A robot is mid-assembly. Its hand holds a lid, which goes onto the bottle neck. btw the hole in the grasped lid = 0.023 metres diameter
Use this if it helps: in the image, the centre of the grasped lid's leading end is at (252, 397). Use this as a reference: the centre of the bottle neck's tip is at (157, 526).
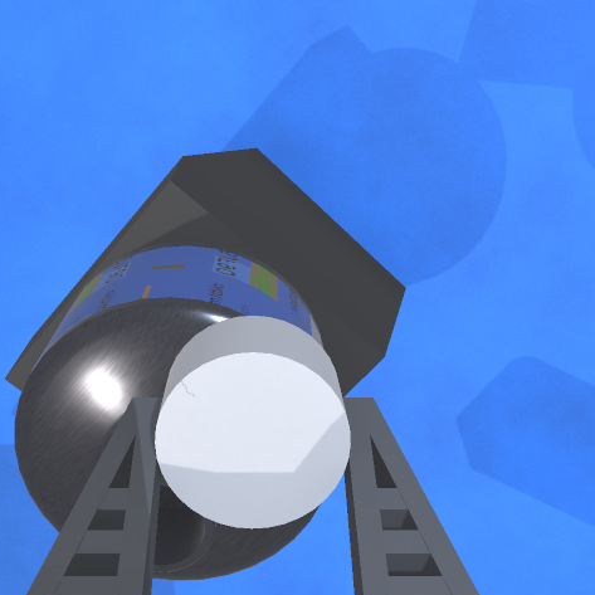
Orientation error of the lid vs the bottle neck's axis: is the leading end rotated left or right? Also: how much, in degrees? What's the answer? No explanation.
1° left
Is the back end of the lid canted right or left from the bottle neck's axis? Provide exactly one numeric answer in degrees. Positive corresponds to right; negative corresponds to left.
1
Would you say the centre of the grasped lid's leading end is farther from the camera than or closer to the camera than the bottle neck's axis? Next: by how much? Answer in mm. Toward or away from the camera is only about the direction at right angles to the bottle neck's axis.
42.4 mm closer
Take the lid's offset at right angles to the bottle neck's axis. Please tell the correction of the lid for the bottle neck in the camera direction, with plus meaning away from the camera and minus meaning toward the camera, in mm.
+42.4 mm
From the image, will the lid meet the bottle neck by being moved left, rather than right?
Yes
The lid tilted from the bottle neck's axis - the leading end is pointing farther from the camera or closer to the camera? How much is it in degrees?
4° farther
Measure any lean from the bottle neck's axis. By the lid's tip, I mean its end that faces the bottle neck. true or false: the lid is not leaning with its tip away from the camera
false
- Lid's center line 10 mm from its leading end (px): (252, 427)
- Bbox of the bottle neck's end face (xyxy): [101, 478, 213, 571]
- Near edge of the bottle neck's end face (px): (164, 478)
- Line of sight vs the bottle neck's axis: 37°
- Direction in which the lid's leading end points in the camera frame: [0.00, -0.31, 0.95]
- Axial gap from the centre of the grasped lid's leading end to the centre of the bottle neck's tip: 22.4 mm
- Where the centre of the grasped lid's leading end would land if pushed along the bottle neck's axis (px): (256, 335)
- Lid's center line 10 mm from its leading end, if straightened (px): (250, 431)
